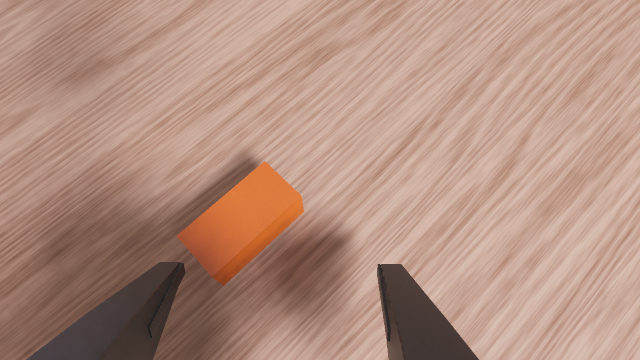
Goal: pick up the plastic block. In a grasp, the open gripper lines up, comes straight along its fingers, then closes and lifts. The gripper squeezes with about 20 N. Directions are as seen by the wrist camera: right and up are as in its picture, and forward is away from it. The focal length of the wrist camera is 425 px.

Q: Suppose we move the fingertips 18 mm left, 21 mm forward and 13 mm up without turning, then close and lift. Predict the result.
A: It's held firmly, and lifts cleanly.

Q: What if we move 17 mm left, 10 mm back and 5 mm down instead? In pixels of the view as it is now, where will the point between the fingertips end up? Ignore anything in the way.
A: (220, 290)
